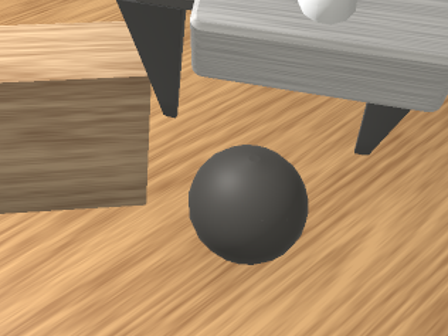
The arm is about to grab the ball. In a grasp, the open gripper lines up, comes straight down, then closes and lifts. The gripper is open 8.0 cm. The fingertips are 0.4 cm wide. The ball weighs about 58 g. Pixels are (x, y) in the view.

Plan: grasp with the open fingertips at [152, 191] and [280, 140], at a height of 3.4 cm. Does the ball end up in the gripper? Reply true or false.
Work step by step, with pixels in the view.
Way in: clear.
The fingers overlap it by 1.1 cm from their tips.
They only catch its edge, so the first finger pushes it aside.
Answer: false
